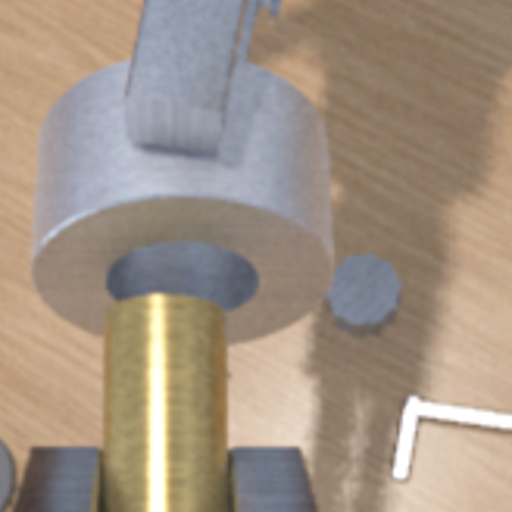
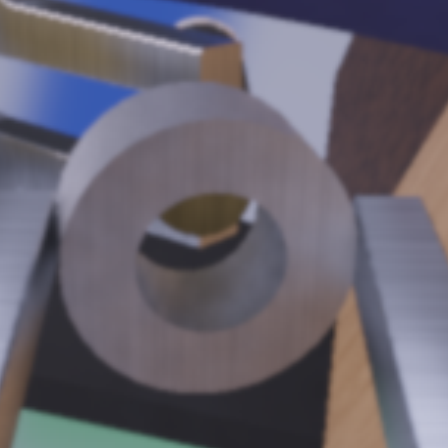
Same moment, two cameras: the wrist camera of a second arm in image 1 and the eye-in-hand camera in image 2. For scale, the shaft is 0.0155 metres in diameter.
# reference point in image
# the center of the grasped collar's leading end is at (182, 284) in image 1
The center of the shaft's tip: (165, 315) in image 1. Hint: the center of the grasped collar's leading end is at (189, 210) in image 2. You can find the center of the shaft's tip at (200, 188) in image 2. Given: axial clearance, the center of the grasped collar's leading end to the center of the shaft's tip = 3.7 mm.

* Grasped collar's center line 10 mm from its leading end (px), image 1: (182, 215)
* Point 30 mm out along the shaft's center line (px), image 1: (165, 96)
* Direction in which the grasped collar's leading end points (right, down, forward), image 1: [-0.01, 0.95, -0.32]
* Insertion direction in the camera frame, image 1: [0.00, 0.99, -0.17]
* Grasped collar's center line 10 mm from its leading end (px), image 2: (200, 237)
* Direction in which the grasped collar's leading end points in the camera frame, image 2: [-0.16, -0.40, 0.90]
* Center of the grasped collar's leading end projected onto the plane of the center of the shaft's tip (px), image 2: (190, 201)
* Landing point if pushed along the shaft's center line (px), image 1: (182, 312)
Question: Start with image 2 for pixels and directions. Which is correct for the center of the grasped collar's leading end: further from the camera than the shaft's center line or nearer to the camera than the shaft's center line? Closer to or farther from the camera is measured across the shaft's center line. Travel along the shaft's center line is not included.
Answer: Further
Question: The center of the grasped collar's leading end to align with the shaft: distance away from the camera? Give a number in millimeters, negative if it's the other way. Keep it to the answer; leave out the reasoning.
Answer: -2
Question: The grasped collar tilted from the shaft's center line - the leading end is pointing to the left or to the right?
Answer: Left
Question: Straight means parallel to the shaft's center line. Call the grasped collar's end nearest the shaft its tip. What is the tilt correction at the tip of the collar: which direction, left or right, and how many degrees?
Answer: Right, 9°
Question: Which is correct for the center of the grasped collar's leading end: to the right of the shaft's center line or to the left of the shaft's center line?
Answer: Left
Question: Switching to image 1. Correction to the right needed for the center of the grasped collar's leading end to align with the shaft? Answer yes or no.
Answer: No
